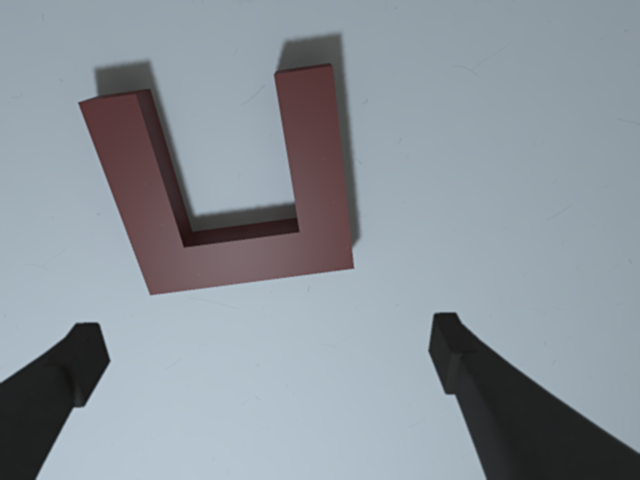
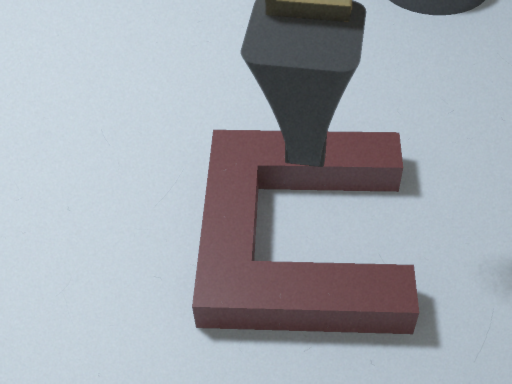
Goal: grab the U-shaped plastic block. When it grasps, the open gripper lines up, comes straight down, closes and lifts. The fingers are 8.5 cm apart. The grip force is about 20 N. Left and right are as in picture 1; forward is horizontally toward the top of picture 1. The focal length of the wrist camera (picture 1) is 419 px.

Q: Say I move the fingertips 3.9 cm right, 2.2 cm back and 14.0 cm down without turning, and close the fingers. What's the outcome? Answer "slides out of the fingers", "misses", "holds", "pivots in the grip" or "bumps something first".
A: holds

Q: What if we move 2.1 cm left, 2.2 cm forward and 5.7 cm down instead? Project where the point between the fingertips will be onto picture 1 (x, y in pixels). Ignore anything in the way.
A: (220, 185)

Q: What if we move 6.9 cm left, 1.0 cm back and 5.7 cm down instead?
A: (103, 267)

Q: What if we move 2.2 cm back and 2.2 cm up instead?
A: (269, 468)

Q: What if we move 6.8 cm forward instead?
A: (251, 54)

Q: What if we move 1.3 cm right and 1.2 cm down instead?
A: (317, 308)

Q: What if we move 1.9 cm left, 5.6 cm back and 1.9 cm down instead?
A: (230, 426)

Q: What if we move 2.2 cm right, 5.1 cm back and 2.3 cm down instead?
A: (340, 403)

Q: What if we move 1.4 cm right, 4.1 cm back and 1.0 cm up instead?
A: (325, 473)
